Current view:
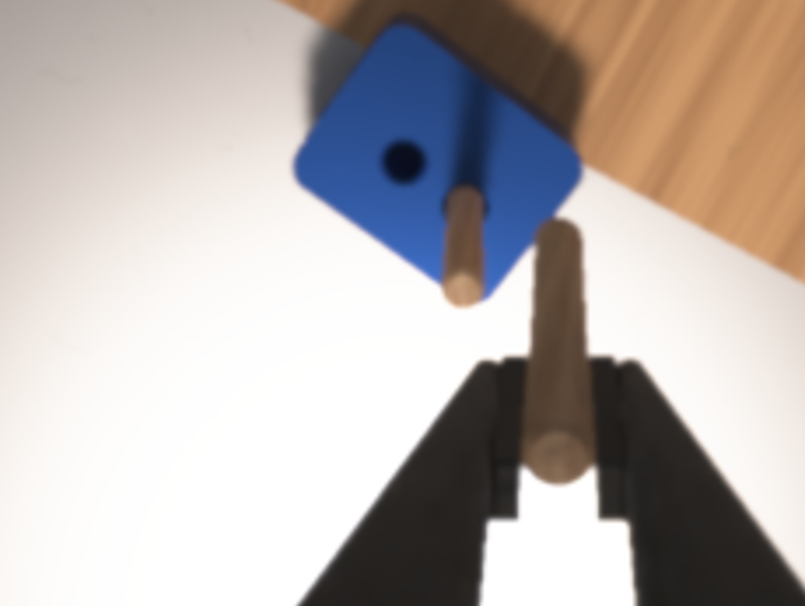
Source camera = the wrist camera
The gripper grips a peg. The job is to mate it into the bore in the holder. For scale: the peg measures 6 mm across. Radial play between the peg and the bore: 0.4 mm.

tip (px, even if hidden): (558, 239)
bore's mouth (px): (404, 162)
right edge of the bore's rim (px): (424, 162)
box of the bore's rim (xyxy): [383, 142, 424, 182]
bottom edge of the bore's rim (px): (404, 182)
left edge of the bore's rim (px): (383, 162)
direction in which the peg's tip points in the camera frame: [-0.03, -0.33, 0.94]
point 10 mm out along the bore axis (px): (401, 174)
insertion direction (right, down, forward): [-0.08, -0.32, 0.95]
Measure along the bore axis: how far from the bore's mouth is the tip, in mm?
Can't tell exactly when looking along the axis: roughly 67 to 97 mm. A look from the side would help.
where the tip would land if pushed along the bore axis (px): (536, 125)
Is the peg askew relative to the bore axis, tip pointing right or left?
right
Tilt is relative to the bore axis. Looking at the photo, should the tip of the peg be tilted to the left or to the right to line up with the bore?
To the left.
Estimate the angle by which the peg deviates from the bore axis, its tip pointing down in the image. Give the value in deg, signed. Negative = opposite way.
-1
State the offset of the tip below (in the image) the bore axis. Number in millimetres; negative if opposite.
-5.7
